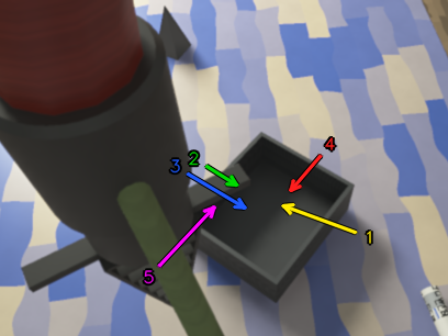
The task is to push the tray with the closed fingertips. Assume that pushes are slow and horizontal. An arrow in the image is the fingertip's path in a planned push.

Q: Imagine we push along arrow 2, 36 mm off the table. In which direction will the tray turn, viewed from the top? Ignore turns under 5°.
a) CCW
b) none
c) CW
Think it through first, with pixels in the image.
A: The push goes from (206, 166) to (236, 185).
In the image, it goes mostly right.
The center of mass is at (268, 216). Projected to the push's height, it's at (268, 204).
The push's line passes through the center of mass.
Pushing right, through the center of mass, slides it with almost no turn.
Answer: b
